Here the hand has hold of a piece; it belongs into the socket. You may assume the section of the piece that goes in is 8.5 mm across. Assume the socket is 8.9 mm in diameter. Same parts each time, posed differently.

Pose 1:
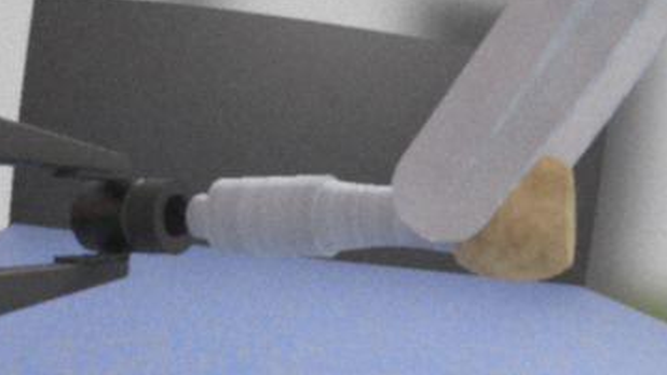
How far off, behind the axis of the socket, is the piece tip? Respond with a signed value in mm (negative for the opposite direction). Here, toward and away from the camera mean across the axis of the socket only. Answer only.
0.0
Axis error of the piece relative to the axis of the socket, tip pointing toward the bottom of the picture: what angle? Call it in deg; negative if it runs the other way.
0
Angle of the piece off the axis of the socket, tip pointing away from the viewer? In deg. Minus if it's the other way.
0
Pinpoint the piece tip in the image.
[198, 216]
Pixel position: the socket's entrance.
[177, 216]
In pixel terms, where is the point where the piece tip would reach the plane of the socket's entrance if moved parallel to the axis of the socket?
[177, 216]
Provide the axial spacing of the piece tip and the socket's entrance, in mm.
5.2 mm

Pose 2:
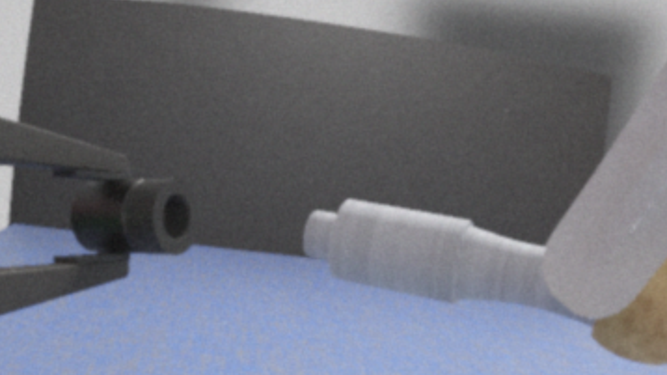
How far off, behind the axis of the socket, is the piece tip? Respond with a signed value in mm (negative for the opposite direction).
+2.4
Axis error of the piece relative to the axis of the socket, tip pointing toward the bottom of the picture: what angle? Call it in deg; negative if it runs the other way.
-10
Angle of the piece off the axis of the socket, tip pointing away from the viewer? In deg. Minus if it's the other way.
-4
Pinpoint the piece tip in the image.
[312, 233]
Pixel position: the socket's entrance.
[177, 216]
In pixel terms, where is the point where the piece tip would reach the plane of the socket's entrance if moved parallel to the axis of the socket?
[184, 232]
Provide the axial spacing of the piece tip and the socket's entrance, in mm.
29.3 mm

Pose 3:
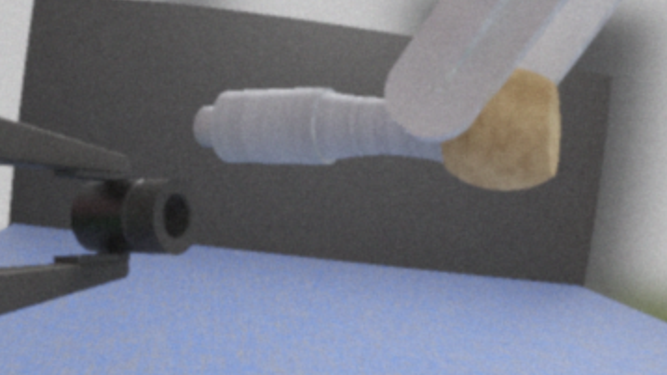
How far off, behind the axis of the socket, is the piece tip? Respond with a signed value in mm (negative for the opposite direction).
+8.3
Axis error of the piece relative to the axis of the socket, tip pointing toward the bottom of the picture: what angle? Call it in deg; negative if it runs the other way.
-3
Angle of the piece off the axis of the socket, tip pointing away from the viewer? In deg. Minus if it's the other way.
+1
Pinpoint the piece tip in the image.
[205, 127]
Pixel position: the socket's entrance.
[177, 216]
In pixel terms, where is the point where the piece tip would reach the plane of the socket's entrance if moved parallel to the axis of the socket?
[196, 127]
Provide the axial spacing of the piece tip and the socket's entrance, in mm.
2.2 mm

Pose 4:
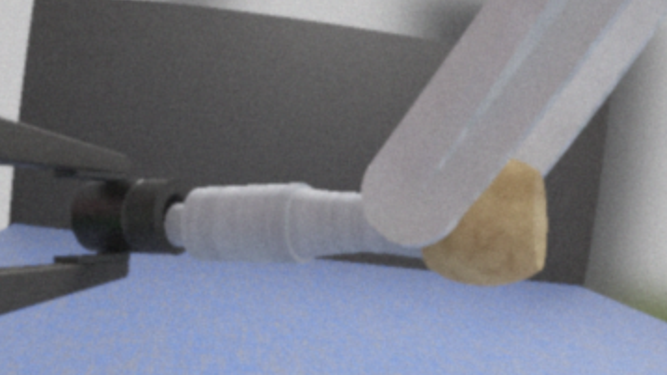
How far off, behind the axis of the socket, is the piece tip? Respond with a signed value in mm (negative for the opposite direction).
-0.3
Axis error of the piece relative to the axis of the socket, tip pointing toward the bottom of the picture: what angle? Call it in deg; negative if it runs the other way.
+1
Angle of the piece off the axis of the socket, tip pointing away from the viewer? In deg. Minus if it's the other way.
0
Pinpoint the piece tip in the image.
[177, 225]
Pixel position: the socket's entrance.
[177, 216]
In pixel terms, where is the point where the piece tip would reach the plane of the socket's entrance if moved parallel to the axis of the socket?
[176, 225]
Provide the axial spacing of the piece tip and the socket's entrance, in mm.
0.2 mm

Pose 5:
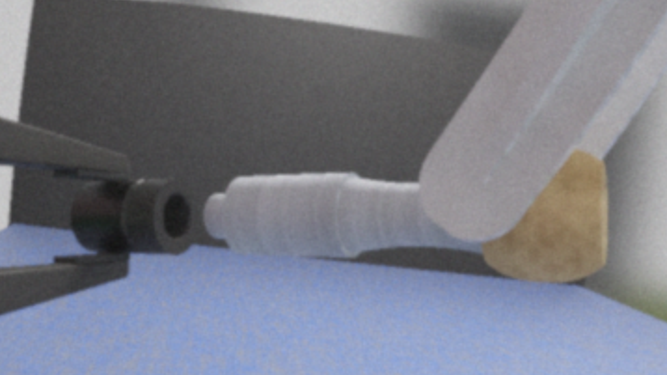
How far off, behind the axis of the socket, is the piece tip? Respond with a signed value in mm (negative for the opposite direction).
-2.1
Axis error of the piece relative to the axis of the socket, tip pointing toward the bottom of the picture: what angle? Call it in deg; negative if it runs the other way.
0
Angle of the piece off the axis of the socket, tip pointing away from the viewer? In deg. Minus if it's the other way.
+1
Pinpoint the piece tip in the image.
[216, 216]
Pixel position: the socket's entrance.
[177, 216]
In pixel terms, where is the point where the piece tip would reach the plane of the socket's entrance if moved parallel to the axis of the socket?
[171, 216]
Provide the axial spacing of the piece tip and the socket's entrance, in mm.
10.9 mm
